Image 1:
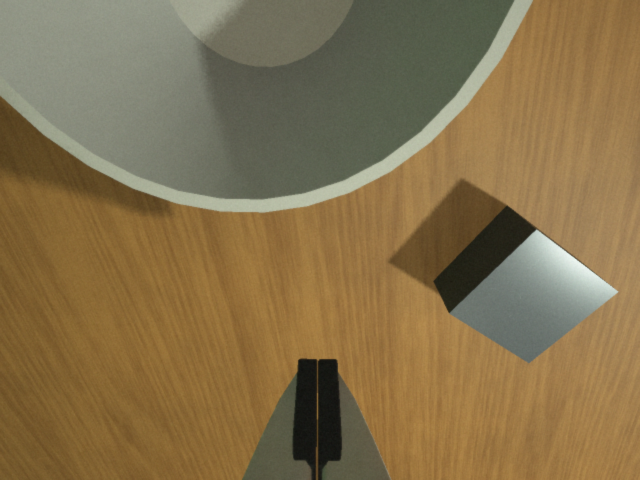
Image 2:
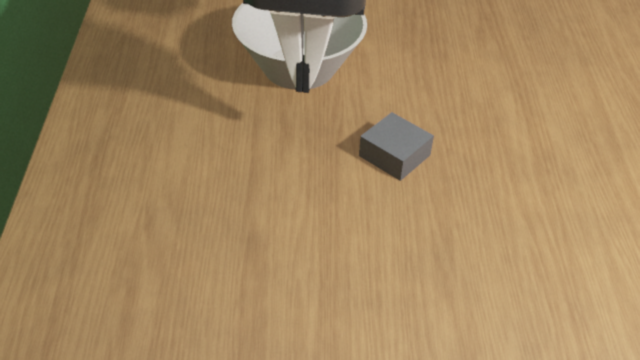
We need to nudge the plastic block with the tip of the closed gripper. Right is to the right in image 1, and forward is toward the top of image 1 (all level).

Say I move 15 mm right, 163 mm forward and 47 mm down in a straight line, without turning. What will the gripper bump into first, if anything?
The bowl
